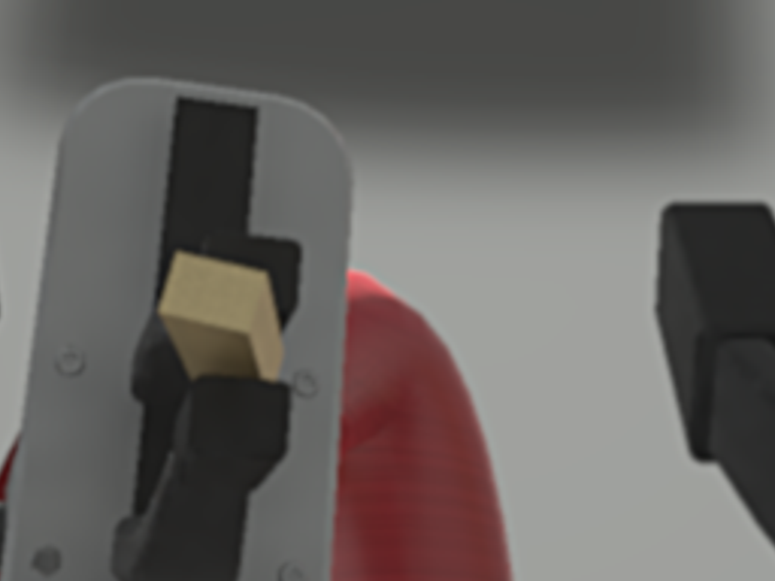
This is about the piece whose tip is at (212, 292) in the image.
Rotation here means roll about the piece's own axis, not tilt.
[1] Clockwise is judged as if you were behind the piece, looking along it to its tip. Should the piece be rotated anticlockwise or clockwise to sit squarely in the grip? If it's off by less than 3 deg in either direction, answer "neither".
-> clockwise
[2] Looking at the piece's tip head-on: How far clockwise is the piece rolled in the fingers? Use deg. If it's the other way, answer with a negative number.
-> 11
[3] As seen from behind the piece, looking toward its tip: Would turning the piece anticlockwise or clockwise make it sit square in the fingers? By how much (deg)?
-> 11 deg clockwise
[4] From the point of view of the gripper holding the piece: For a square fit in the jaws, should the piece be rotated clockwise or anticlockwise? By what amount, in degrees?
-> 11 deg clockwise
